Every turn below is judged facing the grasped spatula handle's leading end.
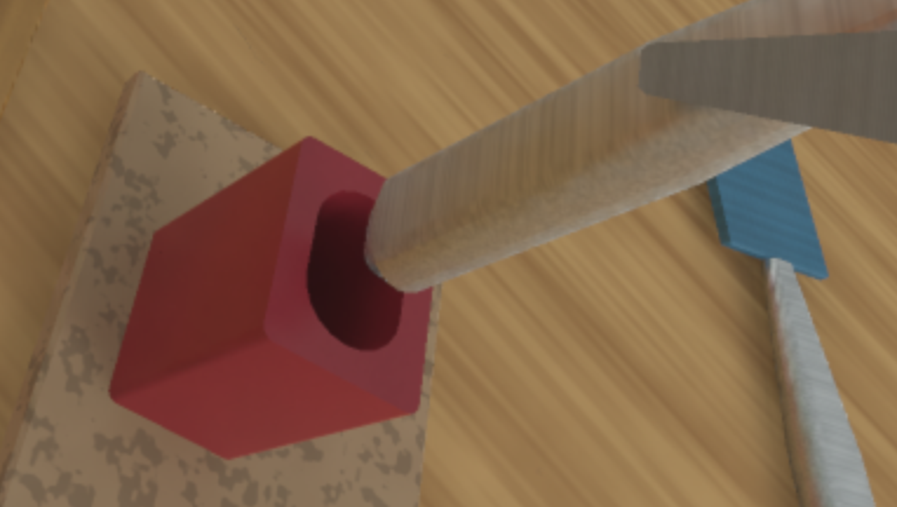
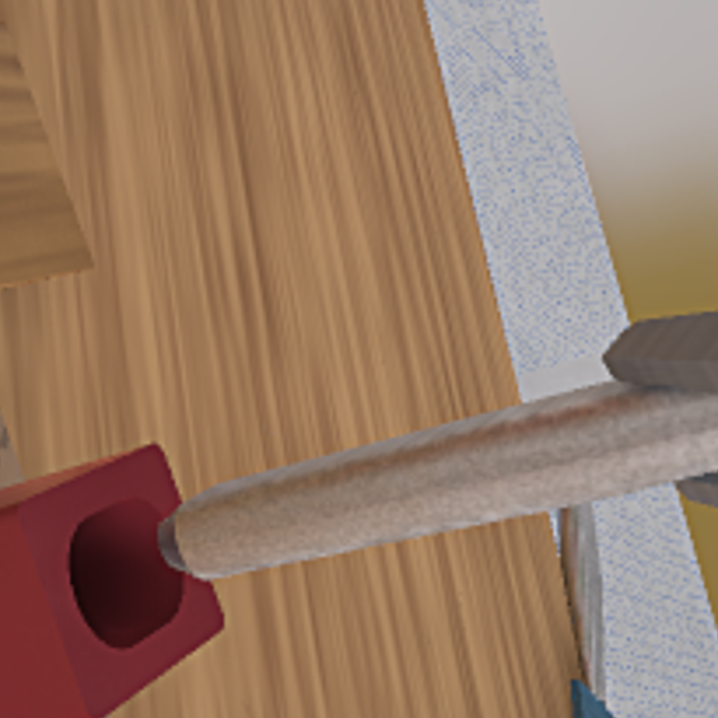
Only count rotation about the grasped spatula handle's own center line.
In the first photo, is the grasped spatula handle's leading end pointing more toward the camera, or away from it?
away
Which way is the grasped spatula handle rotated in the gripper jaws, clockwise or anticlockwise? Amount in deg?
anticlockwise, 29 degrees
